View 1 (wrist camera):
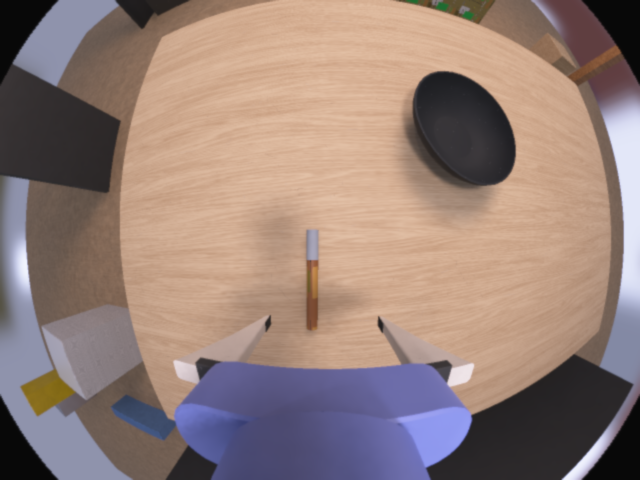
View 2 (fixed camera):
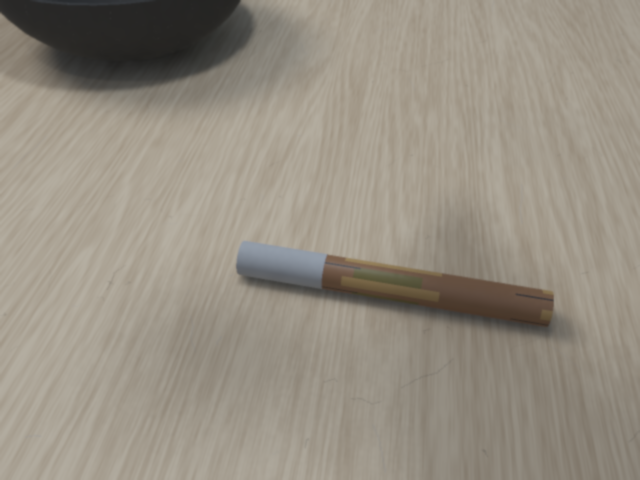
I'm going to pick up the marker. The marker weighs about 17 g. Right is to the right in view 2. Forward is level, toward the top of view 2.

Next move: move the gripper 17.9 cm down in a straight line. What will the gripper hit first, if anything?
The table
